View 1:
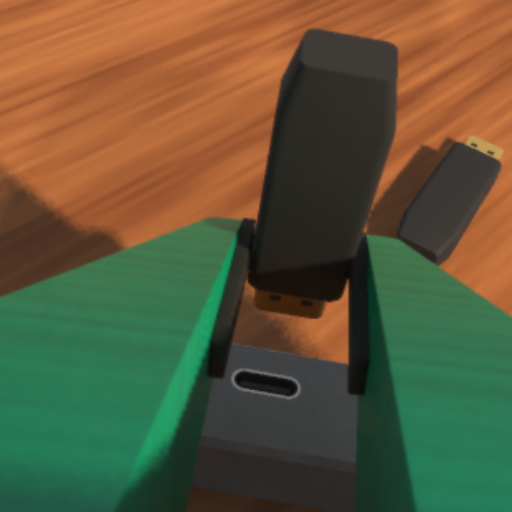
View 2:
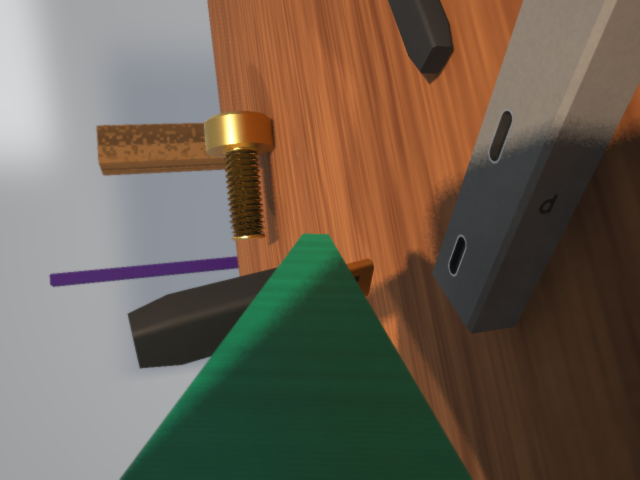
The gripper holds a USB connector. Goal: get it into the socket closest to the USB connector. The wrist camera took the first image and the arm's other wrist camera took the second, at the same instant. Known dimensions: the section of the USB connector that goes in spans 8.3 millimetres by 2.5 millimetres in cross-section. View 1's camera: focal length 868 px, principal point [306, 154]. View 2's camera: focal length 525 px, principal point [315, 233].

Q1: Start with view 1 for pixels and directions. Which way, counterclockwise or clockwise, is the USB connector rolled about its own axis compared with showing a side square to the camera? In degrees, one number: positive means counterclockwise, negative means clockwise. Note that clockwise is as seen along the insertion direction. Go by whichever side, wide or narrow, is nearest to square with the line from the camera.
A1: 5
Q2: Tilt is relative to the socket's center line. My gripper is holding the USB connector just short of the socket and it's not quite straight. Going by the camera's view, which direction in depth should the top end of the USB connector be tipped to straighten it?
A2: Away from the camera
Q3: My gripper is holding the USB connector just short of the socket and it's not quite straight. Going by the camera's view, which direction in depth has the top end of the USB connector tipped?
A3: Toward the camera
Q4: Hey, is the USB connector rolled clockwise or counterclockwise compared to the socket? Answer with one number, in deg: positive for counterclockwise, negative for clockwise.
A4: 0
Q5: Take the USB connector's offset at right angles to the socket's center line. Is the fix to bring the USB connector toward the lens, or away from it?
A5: Away from the lens, 2.9 mm.
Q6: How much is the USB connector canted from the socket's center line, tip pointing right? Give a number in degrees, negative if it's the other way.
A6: 1
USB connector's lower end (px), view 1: [288, 306]
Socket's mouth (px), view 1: [266, 383]
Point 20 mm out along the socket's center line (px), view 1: [293, 282]
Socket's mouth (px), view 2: [457, 255]
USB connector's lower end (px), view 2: [368, 277]
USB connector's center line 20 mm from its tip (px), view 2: [259, 306]
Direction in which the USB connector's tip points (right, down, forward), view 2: [0.91, -0.21, 0.37]
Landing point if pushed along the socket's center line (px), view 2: [464, 266]
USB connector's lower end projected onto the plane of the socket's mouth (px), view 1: [262, 401]
